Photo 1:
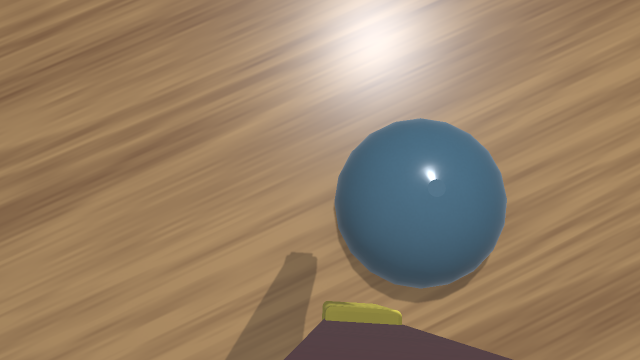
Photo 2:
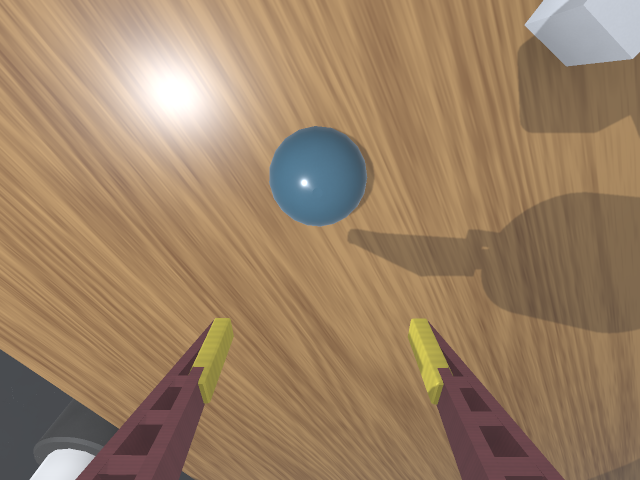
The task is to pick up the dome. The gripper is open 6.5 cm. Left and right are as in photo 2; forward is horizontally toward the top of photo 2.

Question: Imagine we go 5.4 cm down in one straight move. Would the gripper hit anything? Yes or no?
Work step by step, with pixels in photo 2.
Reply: Path of the gripper's tip: (320, 327) to (320, 253)
Height above the table: 9.9 cm to 4.4 cm
Nothing is in the way.
Answer: No
